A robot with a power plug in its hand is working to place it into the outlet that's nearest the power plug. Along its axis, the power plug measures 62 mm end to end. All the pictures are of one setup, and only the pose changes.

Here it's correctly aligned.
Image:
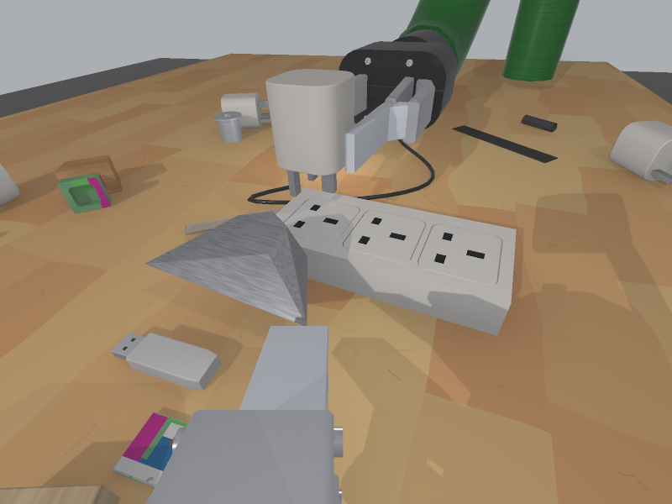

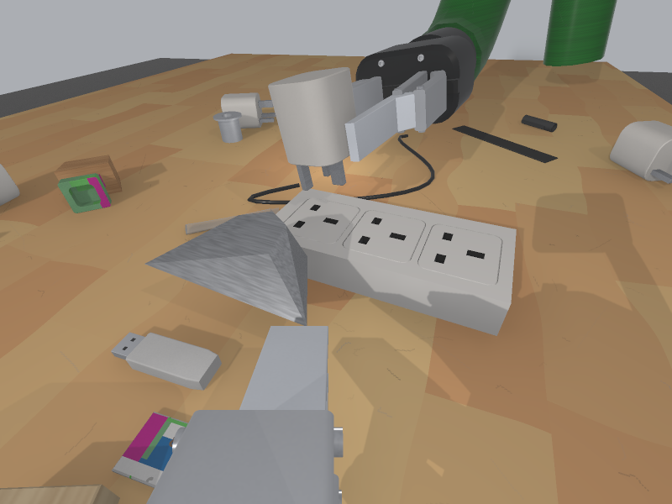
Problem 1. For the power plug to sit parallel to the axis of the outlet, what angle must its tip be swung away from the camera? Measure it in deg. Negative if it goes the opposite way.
+5

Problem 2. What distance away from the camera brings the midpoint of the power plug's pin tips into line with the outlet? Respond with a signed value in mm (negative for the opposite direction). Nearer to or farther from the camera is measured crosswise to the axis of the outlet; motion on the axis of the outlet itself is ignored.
-10.6

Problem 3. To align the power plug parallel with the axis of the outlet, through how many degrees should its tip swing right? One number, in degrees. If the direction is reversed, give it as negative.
-8
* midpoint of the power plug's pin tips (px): (330, 183)
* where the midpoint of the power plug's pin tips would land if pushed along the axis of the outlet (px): (331, 209)

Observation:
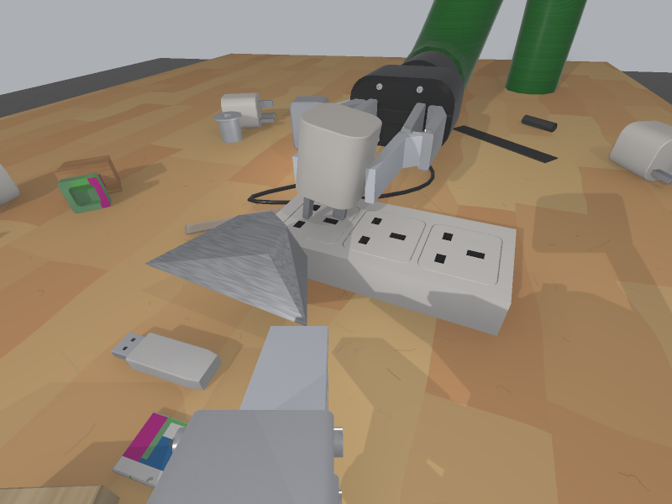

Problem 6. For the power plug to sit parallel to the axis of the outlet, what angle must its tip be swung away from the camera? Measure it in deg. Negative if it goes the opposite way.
-5

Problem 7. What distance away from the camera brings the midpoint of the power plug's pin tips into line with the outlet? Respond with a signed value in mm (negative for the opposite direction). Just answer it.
-1.7

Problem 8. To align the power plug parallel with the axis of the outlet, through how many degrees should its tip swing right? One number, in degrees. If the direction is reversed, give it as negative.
+9
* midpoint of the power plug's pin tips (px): (328, 213)
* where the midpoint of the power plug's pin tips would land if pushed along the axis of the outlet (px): (328, 216)

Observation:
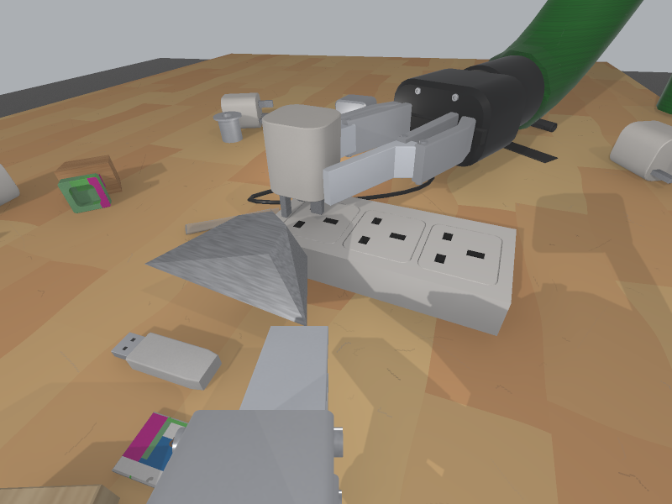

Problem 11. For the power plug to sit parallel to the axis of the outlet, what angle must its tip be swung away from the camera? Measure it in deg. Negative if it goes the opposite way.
-1

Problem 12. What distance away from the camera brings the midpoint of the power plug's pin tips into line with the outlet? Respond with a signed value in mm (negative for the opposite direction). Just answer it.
-10.7

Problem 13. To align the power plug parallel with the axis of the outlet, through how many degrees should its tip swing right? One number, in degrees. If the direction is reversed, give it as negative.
+2
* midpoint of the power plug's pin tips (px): (307, 210)
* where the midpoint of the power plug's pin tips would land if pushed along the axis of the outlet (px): (307, 210)

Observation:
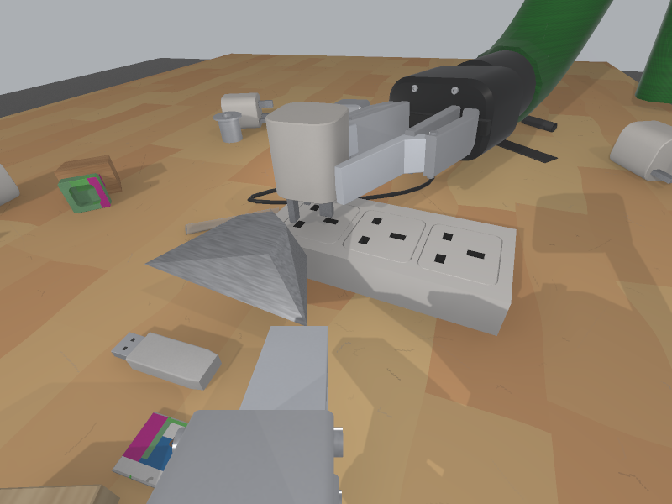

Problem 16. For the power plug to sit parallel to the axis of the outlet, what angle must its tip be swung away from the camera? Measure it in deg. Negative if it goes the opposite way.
0

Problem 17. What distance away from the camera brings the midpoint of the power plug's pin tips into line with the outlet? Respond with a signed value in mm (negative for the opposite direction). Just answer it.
+1.9

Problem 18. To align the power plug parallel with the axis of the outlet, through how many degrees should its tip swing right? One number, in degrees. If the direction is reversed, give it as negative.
0
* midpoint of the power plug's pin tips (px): (315, 213)
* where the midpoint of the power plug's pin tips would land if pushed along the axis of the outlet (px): (316, 220)

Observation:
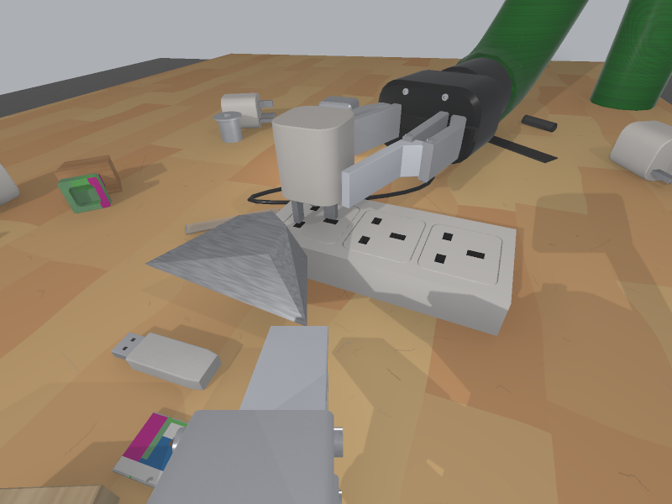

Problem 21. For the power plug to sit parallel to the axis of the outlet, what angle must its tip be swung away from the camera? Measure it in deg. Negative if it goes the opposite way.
0

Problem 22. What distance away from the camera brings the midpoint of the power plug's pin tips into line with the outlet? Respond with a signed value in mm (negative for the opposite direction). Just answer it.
-0.2

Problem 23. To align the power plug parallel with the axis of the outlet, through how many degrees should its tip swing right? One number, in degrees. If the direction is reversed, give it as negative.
0
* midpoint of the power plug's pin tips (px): (320, 215)
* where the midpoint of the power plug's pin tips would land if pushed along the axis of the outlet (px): (320, 218)
